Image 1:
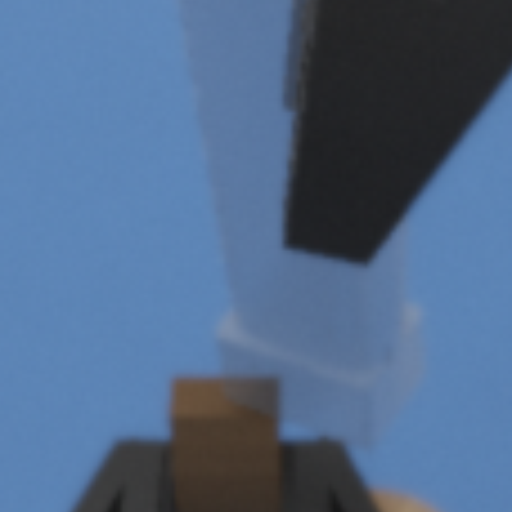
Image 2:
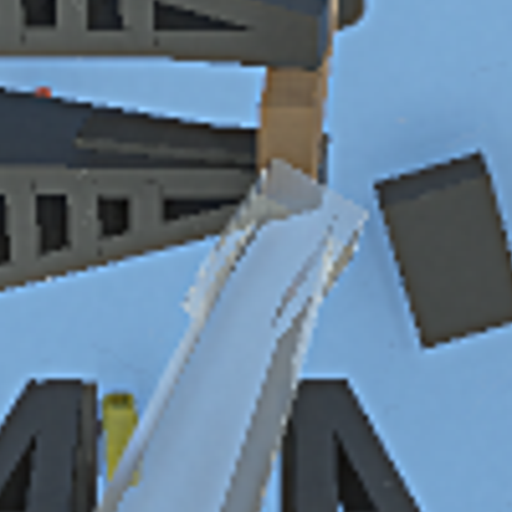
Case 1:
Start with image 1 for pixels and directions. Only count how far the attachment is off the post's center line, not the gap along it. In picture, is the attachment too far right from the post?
Yes
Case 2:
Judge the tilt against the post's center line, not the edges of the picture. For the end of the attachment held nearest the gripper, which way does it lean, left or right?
left
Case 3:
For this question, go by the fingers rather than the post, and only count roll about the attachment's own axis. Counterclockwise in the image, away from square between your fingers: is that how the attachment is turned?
No
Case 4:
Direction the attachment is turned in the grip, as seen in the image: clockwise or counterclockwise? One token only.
clockwise
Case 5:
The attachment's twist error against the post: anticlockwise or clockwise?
The twist error is clockwise.
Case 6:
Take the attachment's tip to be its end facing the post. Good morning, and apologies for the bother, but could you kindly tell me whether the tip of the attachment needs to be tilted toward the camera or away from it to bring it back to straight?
Toward
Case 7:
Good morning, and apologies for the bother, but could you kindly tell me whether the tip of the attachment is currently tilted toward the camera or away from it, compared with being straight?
Away
